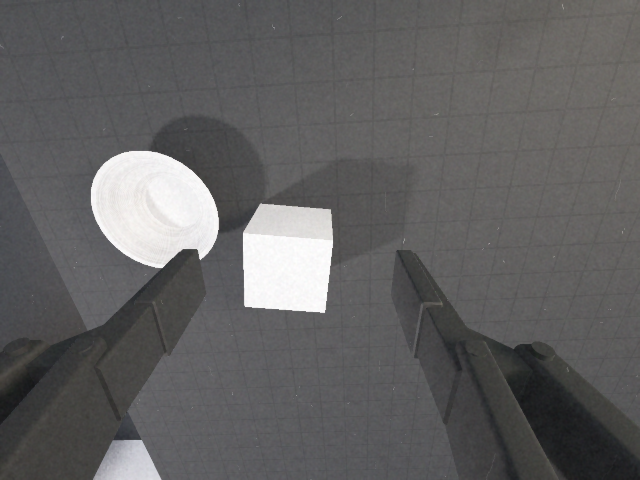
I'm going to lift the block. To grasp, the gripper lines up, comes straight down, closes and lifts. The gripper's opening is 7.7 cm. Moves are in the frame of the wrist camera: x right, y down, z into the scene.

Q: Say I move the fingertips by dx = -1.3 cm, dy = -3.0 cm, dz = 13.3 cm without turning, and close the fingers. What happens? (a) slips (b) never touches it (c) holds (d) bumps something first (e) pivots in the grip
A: c
